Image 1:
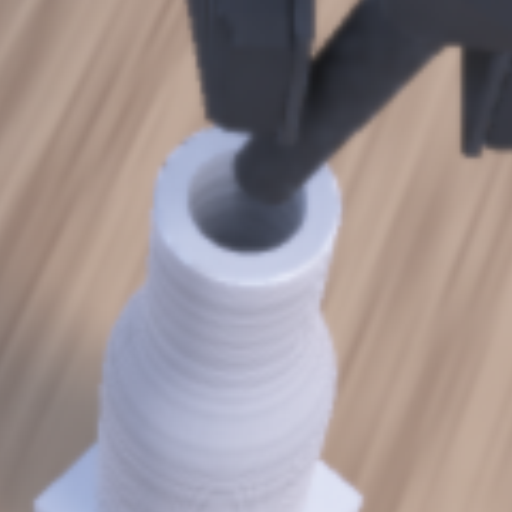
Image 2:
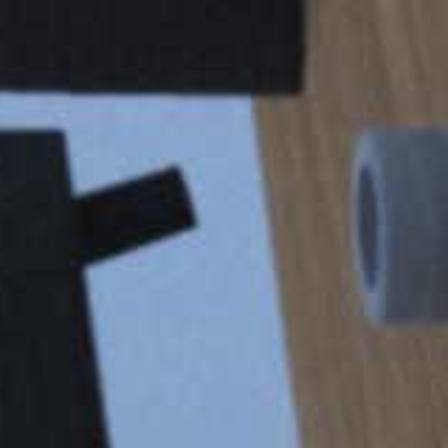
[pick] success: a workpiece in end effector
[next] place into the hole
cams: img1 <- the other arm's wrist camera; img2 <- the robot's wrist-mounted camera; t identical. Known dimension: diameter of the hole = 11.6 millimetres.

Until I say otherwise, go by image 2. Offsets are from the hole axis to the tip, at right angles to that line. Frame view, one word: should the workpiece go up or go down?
down
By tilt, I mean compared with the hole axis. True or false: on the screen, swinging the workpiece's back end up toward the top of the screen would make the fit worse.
False
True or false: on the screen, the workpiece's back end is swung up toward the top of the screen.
False
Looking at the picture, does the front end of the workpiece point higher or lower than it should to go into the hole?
higher
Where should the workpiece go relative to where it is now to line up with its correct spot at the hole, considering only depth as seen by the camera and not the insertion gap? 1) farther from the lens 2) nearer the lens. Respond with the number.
2
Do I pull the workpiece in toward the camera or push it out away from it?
Pull it in toward the camera, 6 mm.
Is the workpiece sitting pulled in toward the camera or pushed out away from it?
Pushed out away from the camera, 6 mm.
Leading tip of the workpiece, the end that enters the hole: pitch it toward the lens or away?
Away
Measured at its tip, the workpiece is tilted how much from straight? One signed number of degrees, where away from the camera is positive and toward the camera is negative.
-10°
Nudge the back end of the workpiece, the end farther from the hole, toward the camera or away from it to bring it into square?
Toward the camera
